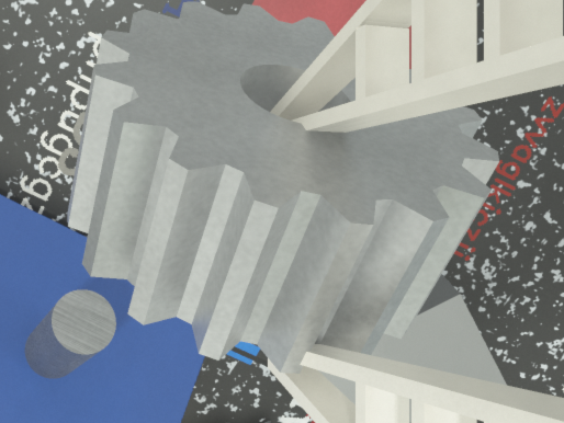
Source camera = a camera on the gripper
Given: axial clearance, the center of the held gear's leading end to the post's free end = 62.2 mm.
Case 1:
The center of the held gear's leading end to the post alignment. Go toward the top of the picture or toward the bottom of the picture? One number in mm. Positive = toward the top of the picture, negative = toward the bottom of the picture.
0.6

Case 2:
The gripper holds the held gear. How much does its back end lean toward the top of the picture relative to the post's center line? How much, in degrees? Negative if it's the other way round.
31

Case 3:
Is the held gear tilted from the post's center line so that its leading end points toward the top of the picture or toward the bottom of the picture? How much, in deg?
31 degrees down

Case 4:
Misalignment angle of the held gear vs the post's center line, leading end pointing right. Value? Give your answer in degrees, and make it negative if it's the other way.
3

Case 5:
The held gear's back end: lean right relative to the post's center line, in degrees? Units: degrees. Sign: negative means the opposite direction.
-3

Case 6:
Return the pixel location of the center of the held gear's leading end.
(244, 234)

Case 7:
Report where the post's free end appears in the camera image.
(84, 321)

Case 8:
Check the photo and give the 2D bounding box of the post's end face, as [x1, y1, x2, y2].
[51, 289, 116, 354]

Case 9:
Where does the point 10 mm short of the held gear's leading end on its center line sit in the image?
(265, 176)

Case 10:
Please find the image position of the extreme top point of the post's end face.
(84, 289)

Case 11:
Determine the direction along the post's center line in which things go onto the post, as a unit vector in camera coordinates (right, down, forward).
[-0.28, 0.30, 0.91]

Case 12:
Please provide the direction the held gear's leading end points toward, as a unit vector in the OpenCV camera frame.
[-0.19, 0.75, 0.63]

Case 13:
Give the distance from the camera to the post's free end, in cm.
16.7 cm

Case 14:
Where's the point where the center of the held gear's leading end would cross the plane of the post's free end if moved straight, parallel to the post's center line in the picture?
(122, 326)
